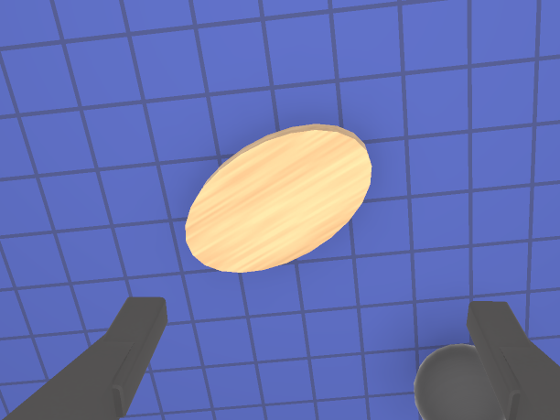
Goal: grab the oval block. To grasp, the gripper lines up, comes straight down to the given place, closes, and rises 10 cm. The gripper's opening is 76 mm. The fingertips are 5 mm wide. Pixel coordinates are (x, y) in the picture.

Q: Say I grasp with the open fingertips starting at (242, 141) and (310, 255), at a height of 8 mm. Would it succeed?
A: Yes.
